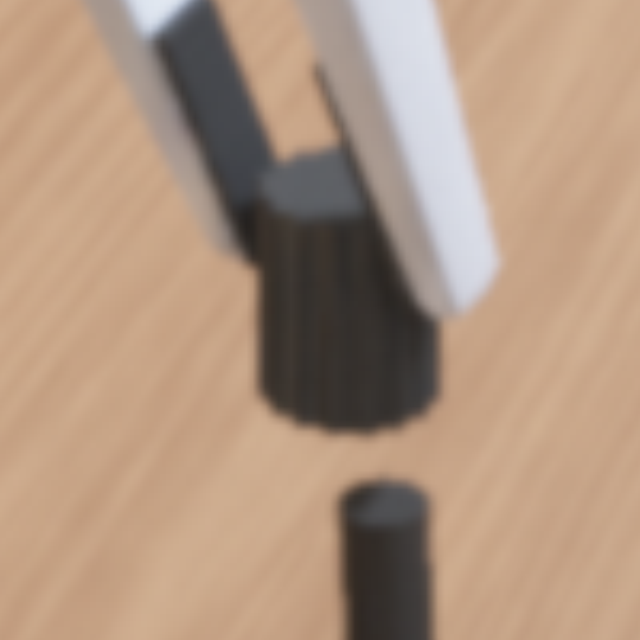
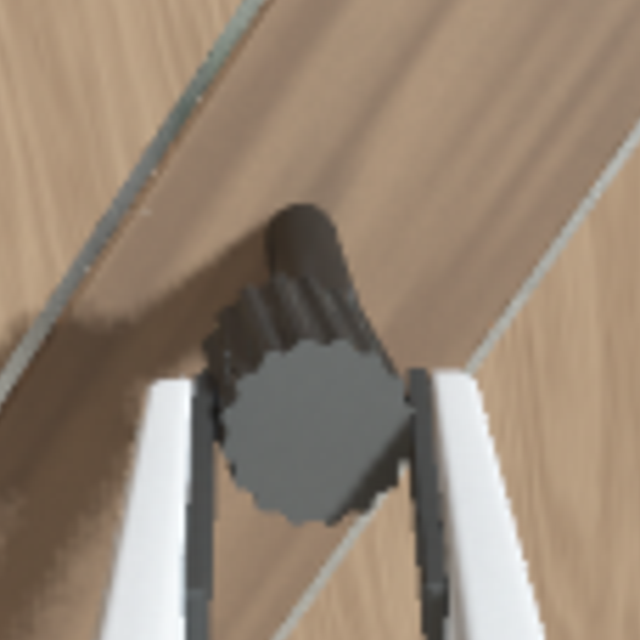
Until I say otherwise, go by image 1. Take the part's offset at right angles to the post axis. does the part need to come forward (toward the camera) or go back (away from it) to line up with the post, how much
forward, 2 mm
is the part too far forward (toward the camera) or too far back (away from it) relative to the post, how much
too far back, 2 mm
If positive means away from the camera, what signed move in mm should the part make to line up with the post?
-2 mm
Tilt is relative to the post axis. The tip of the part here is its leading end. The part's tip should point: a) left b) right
b
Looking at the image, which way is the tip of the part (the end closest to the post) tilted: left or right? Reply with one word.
left
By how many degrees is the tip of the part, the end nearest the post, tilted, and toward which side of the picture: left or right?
3° to the left
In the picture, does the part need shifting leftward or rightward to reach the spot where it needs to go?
It needs shifting rightward.
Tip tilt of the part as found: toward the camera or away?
As found, the tip is tilted 3° away from the camera.
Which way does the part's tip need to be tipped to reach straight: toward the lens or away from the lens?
Toward the lens, by 3°.
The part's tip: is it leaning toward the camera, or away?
away
